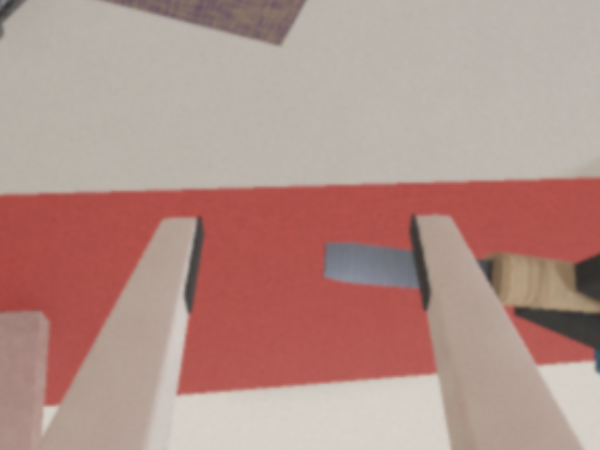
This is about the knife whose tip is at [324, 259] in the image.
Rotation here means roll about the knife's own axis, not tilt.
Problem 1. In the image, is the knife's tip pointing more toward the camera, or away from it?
toward
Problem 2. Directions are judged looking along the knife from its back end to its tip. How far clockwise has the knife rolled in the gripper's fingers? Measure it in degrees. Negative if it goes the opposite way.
-19
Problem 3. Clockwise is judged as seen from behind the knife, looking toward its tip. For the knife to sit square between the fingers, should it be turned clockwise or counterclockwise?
clockwise
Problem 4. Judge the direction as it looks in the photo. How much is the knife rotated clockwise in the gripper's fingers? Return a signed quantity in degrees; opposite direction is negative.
+19
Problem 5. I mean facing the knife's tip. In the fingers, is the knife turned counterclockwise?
no
